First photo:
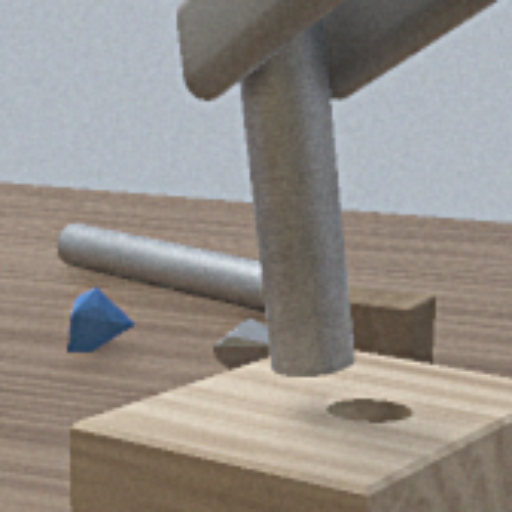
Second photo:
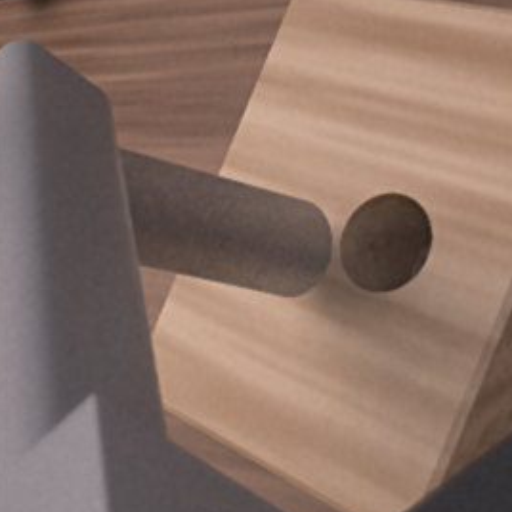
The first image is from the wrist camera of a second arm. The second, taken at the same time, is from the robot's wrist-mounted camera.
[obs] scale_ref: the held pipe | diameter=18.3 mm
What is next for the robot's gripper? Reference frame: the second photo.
Swing the held pipe's rear end 8° toward the top of the picture and 4° toward the viewer, pivoting on its tip. Move the held pipe 8 mm toward the top of the picture and 10 mm toward the viewer. Then push it straight in.
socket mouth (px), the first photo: (369, 410)
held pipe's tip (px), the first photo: (313, 363)
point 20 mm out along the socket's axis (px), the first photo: (373, 321)
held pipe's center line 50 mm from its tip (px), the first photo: (289, 132)
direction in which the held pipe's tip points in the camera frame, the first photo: [0.10, 0.94, 0.33]
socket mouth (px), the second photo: (384, 242)
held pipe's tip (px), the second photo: (293, 248)
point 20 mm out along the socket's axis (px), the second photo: (322, 210)
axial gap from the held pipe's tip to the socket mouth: 10 mm
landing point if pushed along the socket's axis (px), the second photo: (325, 263)
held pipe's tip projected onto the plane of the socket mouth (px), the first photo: (311, 409)
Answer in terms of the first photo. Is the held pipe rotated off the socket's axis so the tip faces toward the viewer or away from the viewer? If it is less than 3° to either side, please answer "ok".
away
